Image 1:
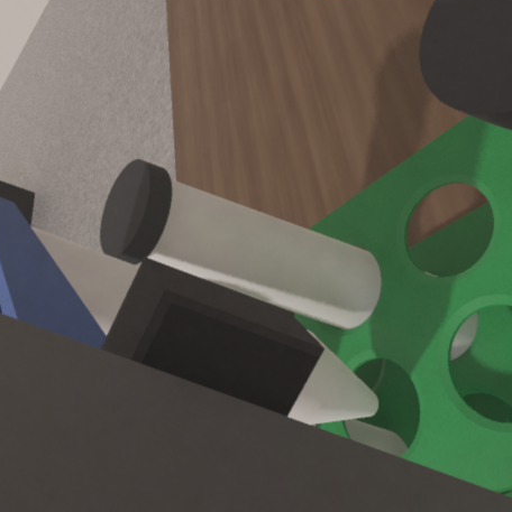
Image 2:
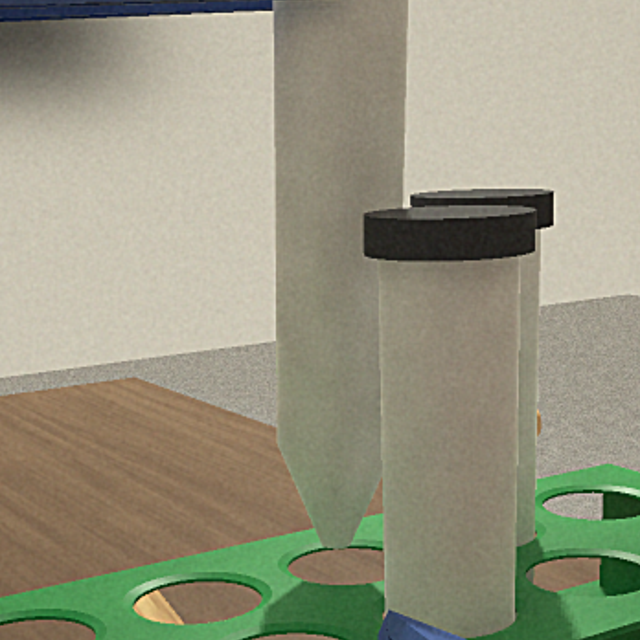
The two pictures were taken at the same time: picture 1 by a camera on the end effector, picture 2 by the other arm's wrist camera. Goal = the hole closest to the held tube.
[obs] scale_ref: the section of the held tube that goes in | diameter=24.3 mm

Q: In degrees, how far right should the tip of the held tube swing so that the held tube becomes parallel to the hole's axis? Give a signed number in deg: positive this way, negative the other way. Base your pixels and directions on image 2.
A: 2

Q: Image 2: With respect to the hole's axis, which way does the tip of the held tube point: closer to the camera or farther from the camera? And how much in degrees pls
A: 2° farther

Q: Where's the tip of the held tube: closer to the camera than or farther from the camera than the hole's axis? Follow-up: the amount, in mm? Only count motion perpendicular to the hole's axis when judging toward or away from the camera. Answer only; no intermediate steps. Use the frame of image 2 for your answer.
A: 0 mm

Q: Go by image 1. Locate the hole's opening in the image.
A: (375, 406)

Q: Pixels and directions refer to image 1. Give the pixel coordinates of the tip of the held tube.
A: (369, 403)

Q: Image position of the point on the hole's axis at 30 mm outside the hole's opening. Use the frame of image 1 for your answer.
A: (273, 373)

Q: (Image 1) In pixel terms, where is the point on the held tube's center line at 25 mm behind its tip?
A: (281, 371)

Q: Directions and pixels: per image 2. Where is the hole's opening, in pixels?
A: (347, 560)

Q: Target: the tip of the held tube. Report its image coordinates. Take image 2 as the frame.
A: (336, 543)

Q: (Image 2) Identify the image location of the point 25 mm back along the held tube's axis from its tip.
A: (337, 427)

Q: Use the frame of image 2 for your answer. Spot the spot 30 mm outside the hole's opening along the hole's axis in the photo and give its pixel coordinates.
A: (343, 420)

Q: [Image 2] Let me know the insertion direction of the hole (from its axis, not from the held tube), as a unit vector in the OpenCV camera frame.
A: [0.03, 0.94, 0.33]

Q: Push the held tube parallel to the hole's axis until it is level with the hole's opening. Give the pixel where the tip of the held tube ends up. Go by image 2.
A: (336, 561)

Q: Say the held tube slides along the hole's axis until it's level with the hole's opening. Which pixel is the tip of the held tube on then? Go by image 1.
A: (382, 408)

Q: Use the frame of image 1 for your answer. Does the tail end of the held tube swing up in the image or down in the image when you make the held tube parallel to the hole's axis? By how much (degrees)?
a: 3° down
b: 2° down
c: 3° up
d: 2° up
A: b
